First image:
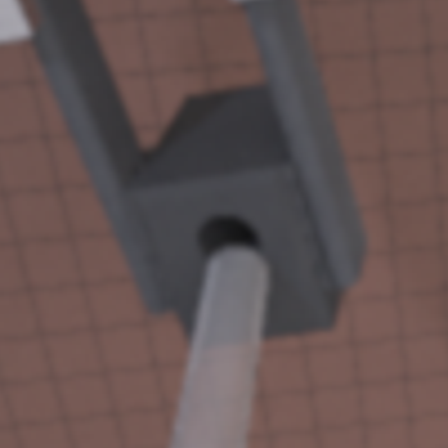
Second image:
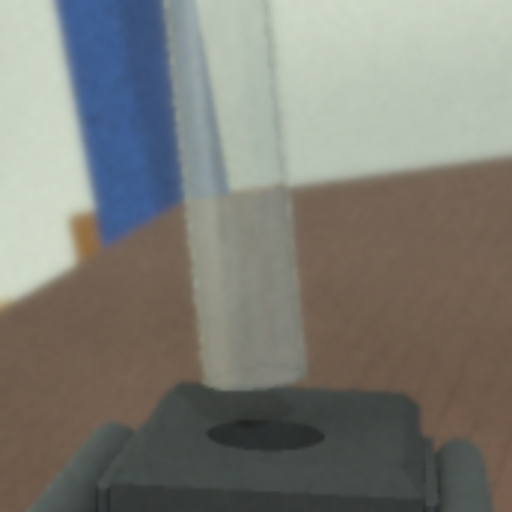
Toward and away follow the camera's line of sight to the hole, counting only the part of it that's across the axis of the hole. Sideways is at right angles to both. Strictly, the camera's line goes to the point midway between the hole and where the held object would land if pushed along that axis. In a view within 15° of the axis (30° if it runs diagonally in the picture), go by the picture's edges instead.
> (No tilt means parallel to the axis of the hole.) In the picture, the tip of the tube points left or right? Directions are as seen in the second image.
right

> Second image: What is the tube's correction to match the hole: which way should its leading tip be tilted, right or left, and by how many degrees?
Left, 7 degrees

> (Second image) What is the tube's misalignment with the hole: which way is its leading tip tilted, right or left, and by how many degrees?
Right, 7 degrees

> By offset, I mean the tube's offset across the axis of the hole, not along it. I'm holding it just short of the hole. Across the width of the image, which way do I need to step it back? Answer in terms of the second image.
To the right.

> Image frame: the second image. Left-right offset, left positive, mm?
1.1 mm

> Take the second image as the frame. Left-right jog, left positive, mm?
-1.1 mm

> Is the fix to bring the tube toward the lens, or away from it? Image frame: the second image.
Toward the lens, 3.7 mm.
